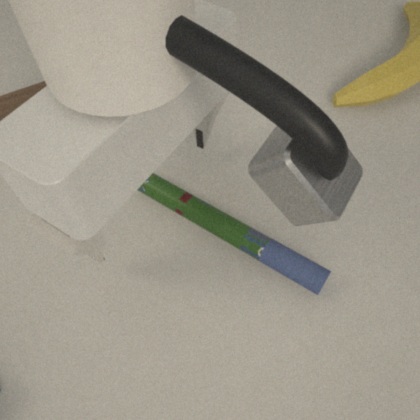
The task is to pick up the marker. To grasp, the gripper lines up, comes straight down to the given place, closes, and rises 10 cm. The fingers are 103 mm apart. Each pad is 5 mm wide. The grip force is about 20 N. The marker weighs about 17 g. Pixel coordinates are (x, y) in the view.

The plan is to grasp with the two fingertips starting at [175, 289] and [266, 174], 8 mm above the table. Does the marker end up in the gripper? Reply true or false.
true
